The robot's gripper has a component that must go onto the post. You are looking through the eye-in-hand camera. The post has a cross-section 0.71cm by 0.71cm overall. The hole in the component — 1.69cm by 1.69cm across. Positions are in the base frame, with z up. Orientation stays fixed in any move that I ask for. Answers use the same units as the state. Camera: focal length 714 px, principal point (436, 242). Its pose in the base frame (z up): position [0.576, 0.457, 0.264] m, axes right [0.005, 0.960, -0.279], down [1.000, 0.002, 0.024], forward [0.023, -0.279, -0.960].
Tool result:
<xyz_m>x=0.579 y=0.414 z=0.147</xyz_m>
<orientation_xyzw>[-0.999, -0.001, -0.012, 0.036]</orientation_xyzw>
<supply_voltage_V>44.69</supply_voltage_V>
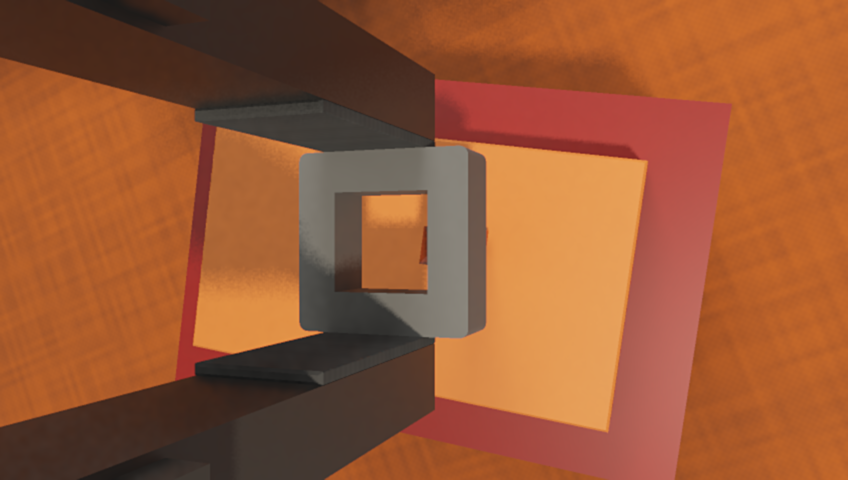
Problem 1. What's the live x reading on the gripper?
0.579 m

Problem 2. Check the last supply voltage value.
44.69 V

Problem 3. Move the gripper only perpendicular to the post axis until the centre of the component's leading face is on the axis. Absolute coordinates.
x=0.580 y=0.419 z=0.147
